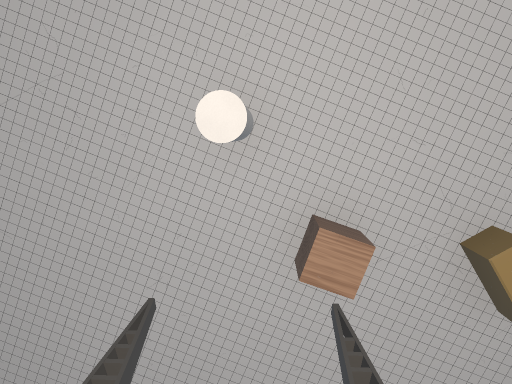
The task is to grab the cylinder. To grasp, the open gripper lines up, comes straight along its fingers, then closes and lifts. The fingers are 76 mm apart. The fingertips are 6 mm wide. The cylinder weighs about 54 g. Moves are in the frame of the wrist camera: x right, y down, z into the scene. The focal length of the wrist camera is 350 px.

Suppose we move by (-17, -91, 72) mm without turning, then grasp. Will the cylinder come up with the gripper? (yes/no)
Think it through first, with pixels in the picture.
Open fingertips: (160, 125) and (279, 126)
Their height above the table: 65 mm
Way in: clear.
The fingers overlap it by 23 mm from their tips.
Width at the pads: 29 mm
Once gripped, the pads press on it about 10° from head-on.
Weight: about 54 g
Center of mass: (229, 120)
The pads can hold that.
Answer: yes
